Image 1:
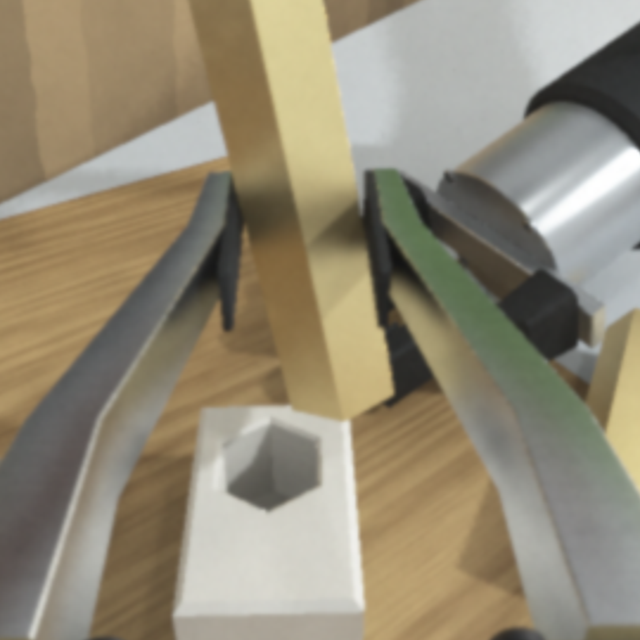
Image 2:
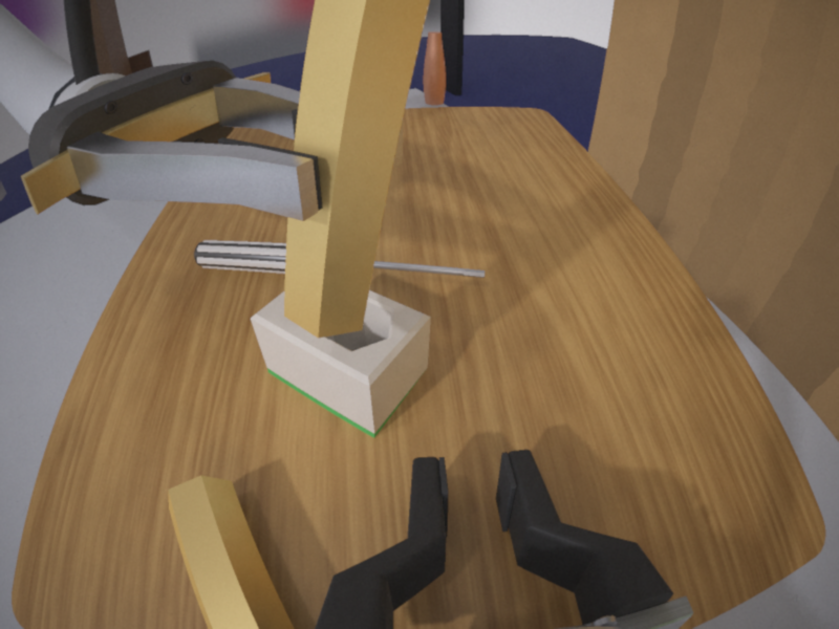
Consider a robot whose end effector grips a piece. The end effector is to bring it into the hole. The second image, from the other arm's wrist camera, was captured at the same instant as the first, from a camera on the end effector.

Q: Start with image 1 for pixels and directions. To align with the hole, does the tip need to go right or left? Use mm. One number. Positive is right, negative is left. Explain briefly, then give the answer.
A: Tip at (341, 383), hole at (268, 461)
Gap along the axis ≈ 20.1 mm
Pushed straight in, it lands at (340, 447)
Its miss has a component of 72.4 px right
Scale that way ≈ 4.31 px/mm
Offset = 72.4 / 4.31 = 16.8 mm
Final answer: -16.8
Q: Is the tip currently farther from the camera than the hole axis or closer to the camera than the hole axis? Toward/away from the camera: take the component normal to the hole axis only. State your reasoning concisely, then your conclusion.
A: Image 1: tip at (341, 383), hole at (268, 461)
Image 2: tip at (326, 309), hole at (357, 321)
Let g be the gap along the axis, d the offset away from image 1's camera, and s the offset to the right in image 1
s ≈ 16.8 mm
In image 1 it looks 15.2 mm out along the axis: 0.66 g + 0.75 d - 0.05 s = 15.2
In image 2 it looks 4.3 mm out along the axis: 0.73 g - 0.45 d - 0.52 s = 4.3
Solving: g = 20.1 mm, d = 3.7 mm
Final answer: farther
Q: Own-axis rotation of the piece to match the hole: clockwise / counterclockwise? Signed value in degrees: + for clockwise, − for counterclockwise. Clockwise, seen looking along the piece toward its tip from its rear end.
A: 0
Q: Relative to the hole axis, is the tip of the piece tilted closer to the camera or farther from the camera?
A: closer
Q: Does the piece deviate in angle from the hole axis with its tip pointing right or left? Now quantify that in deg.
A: 10° right
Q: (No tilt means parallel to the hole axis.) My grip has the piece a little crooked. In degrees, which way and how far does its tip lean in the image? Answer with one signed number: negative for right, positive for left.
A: -10°
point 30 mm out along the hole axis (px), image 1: (263, 363)
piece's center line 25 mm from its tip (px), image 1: (320, 287)
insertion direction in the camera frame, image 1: [0.01, 0.85, 0.52]
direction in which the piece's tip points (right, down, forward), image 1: [0.19, 0.89, 0.42]
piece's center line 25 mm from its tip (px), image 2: (335, 231)
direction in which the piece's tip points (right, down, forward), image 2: [-0.21, 0.78, 0.59]
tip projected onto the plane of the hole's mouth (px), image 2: (334, 356)
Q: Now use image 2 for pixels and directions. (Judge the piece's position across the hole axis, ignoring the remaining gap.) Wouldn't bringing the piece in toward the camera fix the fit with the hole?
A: No
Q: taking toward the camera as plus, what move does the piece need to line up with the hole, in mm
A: -14.6 mm
